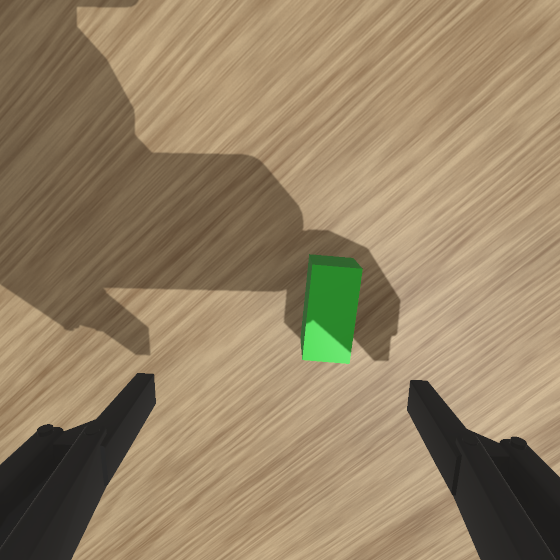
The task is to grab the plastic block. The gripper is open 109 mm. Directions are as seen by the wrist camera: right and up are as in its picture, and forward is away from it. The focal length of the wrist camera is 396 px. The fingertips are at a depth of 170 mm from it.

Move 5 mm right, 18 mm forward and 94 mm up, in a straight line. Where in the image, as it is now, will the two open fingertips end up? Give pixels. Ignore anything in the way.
(177, 180) and (406, 185)

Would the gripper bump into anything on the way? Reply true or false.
true
